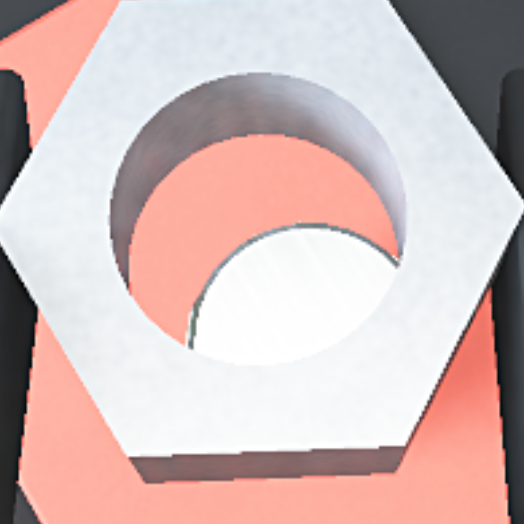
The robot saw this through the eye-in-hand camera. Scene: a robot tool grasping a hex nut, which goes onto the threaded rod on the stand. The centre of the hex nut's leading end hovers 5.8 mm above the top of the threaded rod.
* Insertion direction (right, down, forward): [-0.02, 0.22, 0.98]
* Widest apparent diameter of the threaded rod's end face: 232 px
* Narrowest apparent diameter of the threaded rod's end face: 228 px
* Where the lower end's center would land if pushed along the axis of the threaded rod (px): (263, 274)

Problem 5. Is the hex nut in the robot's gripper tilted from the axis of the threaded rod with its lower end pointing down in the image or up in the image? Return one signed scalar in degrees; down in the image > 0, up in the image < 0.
+6

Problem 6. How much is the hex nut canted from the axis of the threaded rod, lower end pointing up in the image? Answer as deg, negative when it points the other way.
-6
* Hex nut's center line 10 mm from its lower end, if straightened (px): (262, 248)
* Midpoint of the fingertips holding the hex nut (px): (264, 169)

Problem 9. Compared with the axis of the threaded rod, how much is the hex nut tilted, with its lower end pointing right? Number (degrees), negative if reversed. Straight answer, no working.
+1
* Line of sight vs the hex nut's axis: 12°
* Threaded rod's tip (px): (309, 343)
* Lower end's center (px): (263, 265)
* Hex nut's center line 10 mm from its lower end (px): (259, 229)

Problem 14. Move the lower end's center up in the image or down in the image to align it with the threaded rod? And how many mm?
4.3 mm down
